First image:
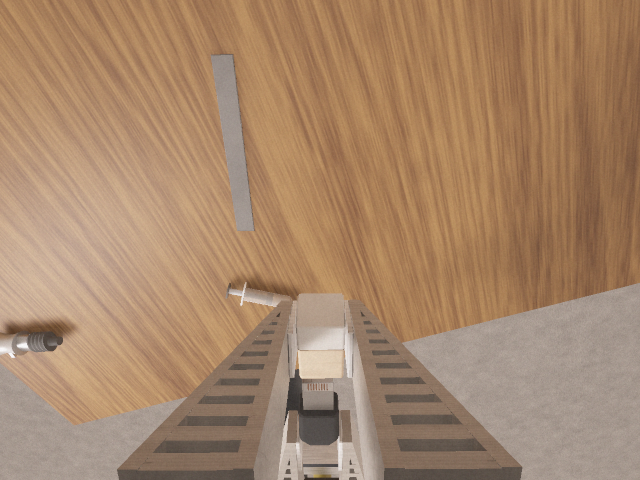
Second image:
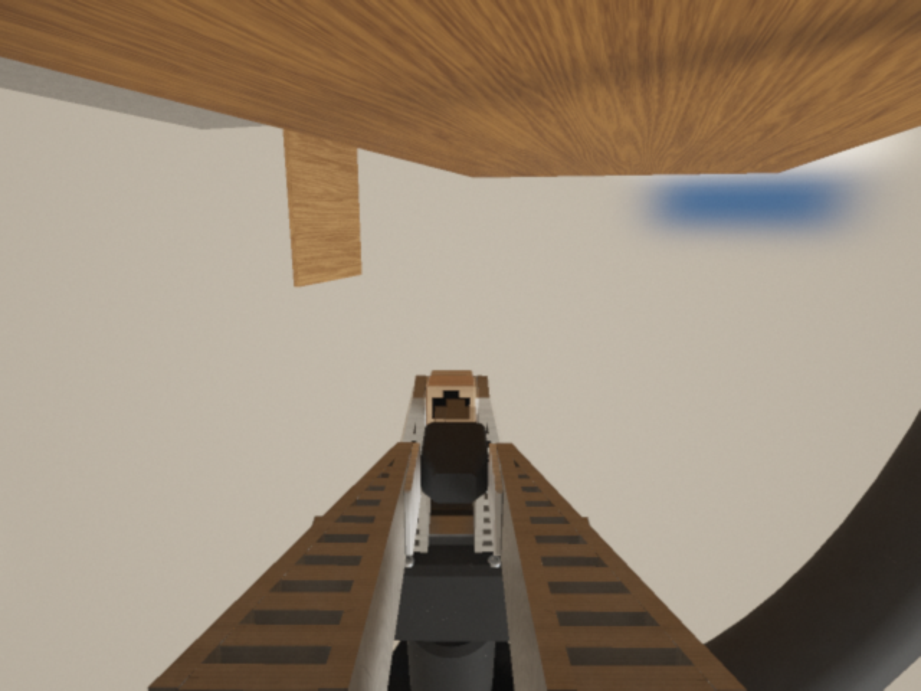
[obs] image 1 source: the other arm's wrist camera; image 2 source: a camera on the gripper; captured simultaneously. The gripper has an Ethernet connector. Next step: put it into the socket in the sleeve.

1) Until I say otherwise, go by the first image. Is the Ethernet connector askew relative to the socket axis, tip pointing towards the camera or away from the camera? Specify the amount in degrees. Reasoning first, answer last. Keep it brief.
Tip at (317,375)
30 mm back along its center line: (319,428)
If it were straight, that would be at (318,415)
The difference has a component of 13.4 px towards the camera
At about 2.4 px/mm, that's 13.4 / 2.4 = 5.6 mm
Its rear end leans asin(5.6 / 30) = 11° that way, so its tip points away from the camera
Final answer: away, 11°
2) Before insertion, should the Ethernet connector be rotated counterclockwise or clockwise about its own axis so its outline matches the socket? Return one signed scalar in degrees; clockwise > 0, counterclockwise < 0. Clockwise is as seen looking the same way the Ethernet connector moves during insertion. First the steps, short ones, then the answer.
Across its tip, its midline runs from (302,375) to (332,375)
Matched to the socket, that would run from (302,375) to (332,375)
So it's rolled about 0°
Final answer: 0
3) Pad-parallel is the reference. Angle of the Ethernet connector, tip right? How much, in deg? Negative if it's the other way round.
0
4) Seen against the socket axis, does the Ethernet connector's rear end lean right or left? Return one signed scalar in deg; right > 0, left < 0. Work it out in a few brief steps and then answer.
Tip at (317,375)
30 mm back along its center line: (319,428)
If it were straight, that would be at (318,415)
The difference has a component of 0.3 px right
At about 2.37 px/mm, that's 0.3 / 2.37 = 0.1 mm
Its rear end leans asin(0.1 / 30) = 0° that way
Final answer: 0
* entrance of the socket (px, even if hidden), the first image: (321,360)
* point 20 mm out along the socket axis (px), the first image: (321,390)
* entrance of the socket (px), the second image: (450,408)
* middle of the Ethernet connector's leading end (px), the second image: (455,416)
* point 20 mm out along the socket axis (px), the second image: (449,427)
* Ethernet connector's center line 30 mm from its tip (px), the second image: (454,474)
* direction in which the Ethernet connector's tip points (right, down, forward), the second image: [0.00, -0.31, 0.95]
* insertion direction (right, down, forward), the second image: [-0.01, -0.12, 0.99]
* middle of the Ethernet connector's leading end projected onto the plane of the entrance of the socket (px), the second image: (455,408)
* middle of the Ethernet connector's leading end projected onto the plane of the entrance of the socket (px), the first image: (317,360)
